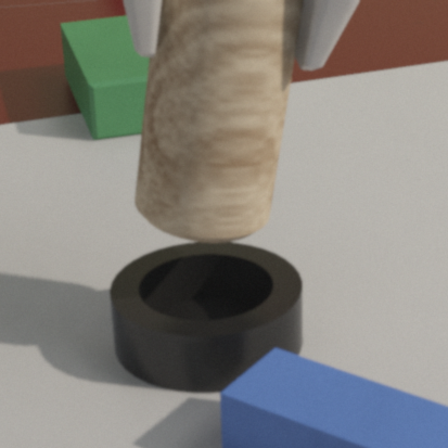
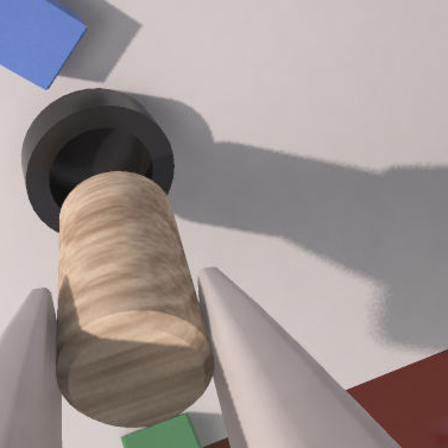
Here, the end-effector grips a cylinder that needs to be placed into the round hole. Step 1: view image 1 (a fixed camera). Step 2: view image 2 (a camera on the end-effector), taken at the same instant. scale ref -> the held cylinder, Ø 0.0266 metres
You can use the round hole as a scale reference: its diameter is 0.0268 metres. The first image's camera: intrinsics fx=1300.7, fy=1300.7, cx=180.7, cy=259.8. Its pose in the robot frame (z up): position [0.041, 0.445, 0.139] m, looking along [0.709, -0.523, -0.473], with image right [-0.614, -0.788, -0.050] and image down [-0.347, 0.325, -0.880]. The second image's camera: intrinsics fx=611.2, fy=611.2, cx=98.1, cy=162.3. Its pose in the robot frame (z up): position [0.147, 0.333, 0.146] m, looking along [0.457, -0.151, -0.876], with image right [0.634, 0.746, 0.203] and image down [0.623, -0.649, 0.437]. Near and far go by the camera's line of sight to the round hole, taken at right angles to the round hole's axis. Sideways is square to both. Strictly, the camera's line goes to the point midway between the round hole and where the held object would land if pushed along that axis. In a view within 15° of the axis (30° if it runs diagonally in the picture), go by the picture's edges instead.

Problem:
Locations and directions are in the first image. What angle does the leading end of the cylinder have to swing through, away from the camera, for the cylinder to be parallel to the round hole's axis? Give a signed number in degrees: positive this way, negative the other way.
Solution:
1
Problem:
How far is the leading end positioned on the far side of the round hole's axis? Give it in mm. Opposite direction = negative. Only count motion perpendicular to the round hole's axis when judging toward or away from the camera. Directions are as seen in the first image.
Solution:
3.7
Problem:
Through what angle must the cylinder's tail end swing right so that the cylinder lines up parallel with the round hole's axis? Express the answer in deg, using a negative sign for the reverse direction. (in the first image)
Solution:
-9
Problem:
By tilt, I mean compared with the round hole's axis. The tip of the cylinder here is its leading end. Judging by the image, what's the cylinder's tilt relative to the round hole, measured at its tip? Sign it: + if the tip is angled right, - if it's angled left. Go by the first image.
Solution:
-9°
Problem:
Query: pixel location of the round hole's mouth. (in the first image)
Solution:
[205, 285]
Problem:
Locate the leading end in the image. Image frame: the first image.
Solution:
[200, 216]
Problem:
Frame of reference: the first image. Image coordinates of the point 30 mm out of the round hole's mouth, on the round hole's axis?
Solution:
[199, 146]
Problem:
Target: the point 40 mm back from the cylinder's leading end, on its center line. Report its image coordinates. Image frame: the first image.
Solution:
[226, 19]
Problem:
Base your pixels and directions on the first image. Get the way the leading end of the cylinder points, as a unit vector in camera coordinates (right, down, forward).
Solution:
[-0.11, 0.88, 0.45]
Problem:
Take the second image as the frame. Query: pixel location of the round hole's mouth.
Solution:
[101, 176]
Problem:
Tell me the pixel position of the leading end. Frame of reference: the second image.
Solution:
[115, 216]
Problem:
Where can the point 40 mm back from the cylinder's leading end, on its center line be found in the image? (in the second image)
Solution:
[131, 339]
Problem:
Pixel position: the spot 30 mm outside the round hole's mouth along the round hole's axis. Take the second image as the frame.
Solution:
[131, 242]
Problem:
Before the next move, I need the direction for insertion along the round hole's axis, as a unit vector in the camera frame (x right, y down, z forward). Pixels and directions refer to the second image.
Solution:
[-0.20, -0.44, 0.88]
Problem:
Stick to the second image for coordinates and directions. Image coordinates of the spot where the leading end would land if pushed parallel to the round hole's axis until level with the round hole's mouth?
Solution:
[103, 189]
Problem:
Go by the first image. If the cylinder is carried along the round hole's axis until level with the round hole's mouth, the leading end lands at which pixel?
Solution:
[203, 276]
